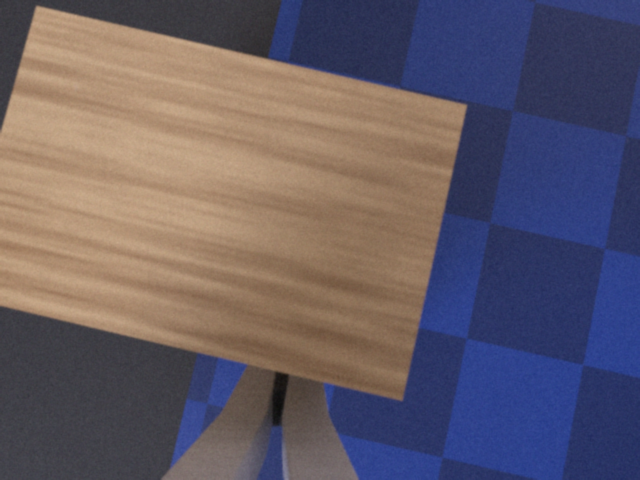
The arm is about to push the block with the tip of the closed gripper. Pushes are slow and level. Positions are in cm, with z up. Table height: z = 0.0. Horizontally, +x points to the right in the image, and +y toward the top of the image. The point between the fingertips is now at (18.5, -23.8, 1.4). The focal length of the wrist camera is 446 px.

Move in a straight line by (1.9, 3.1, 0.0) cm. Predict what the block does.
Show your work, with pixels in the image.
The push goes from (283, 382) to (344, 284).
In the image, it goes mostly up.
The center of mass is at (246, 219). Projected to the push's height, it's at (257, 226).
The push's line passes right of the center of mass.
Pushing up, right of the center of mass, turns it counterclockwise.
Answer: It slides, and turns counterclockwise by about 25° (seen from above).
